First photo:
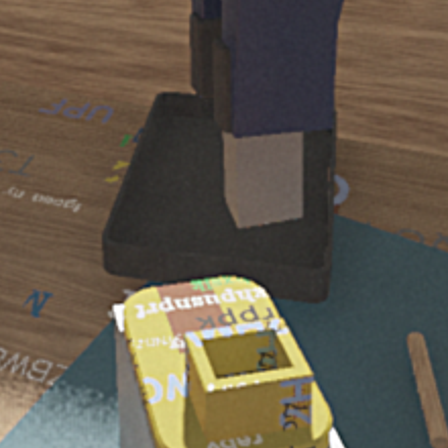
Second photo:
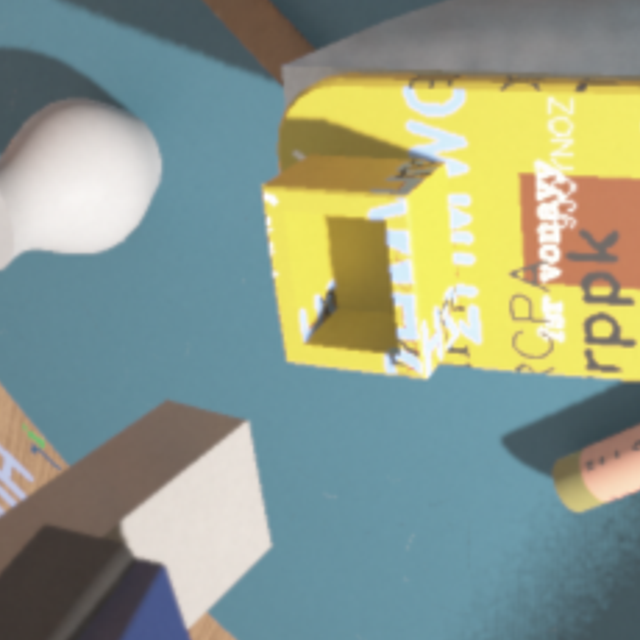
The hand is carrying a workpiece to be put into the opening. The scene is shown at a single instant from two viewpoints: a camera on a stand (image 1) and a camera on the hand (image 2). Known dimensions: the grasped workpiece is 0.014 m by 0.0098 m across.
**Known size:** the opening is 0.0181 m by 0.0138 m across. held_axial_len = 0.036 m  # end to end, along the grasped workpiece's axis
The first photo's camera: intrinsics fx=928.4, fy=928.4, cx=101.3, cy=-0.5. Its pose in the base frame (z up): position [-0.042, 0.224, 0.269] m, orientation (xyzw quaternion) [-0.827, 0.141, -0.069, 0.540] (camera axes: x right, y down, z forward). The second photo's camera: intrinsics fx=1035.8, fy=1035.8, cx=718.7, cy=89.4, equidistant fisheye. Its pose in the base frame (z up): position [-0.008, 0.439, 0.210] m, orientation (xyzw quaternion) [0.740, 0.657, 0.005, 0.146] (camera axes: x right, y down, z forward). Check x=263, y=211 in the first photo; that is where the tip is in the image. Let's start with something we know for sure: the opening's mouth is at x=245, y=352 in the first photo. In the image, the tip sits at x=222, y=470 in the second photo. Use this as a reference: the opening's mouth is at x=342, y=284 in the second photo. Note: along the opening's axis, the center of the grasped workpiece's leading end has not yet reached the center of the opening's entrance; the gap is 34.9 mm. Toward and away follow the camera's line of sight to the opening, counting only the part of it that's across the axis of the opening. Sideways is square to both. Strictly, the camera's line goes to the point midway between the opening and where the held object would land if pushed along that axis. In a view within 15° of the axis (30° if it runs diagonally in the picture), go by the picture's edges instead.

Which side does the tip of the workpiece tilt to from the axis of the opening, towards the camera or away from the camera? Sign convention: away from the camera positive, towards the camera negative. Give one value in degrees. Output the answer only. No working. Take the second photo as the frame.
-2
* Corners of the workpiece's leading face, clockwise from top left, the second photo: x=177, y=404, x=247, y=422, x=268, y=534, x=200, y=514
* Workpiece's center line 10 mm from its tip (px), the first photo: x=262, y=172
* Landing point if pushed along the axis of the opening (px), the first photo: x=263, y=344
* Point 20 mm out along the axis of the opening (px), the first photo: x=245, y=277

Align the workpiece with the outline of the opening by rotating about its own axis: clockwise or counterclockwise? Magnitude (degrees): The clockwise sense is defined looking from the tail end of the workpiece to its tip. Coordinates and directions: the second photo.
1° counterclockwise
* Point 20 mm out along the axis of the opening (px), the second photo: x=267, y=358

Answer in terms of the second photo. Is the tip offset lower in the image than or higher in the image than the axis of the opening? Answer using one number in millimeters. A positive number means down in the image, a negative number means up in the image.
4.5

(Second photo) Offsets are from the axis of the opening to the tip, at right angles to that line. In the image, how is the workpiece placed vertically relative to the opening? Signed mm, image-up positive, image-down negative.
-4.5 mm
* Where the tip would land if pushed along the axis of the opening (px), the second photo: x=358, y=320

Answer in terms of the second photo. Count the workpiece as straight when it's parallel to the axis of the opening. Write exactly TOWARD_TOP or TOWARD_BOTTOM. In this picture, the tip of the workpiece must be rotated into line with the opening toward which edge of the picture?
TOWARD_TOP
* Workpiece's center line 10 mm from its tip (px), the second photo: x=161, y=521
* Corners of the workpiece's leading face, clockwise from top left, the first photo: x=229, y=204, x=284, y=195, x=298, y=218, x=240, y=228
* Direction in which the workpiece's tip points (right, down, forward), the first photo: [0.08, 0.91, 0.41]

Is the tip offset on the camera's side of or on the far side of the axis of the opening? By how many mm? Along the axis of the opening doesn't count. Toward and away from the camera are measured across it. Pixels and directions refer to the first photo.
3.1 mm to the far side

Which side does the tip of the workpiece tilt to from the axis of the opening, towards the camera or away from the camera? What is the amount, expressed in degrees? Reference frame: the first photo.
6° away

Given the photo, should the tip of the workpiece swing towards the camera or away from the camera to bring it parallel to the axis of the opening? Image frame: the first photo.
Towards
